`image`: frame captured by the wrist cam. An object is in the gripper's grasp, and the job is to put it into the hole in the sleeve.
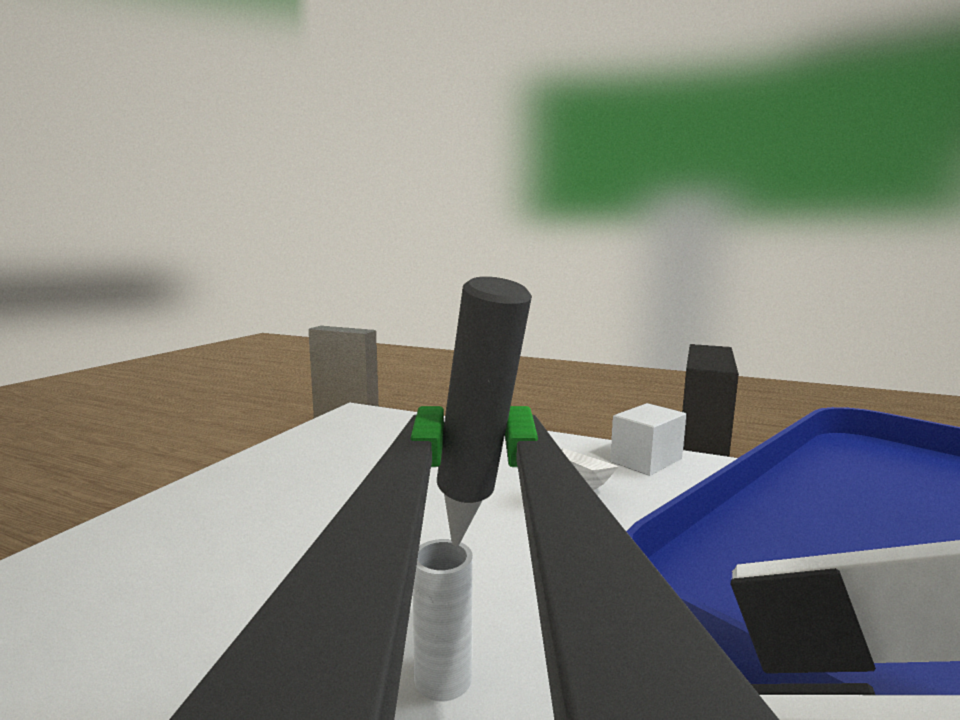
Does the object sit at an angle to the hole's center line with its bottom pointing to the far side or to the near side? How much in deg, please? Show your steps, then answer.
If it were straight, the object would be seen about 59° from end-on
It's seen about 46° from end-on
Its tail end leans 59 - 46 = 13° to the near side, so its bottom points to the far side
Answer: 13 degrees to the far side

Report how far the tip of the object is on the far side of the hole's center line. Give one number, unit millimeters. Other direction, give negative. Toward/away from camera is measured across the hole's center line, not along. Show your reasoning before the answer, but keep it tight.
Bottom at [455, 542], hole at [442, 555]
Gap along the axis ≈ 4.9 mm
Pushed straight in, it lands at [455, 561]
Its miss has a component of 6.3 px to the near side
Scale that way ≈ 2.44 px/mm
Offset = 6.3 / 2.44 = 2.6 mm
Answer: -2.6

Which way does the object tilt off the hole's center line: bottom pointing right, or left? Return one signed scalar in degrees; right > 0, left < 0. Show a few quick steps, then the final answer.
Bottom at [455, 542]
50 mm back along its center line: [487, 349]
If it were straight, that would be at [455, 331]
The difference has a component of 29.9 px right
At about 4.9 px/mm, that's 29.9 / 4.9 = 6.1 mm
Its tail end leans asin(6.1 / 50) = 7° that way, so its bottom points left
Answer: -7

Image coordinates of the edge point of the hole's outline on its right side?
[466, 555]

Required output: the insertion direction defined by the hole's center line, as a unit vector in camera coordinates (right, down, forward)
[-0.01, 0.98, 0.21]

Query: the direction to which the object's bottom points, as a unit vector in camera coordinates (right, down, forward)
[-0.14, 0.90, 0.42]
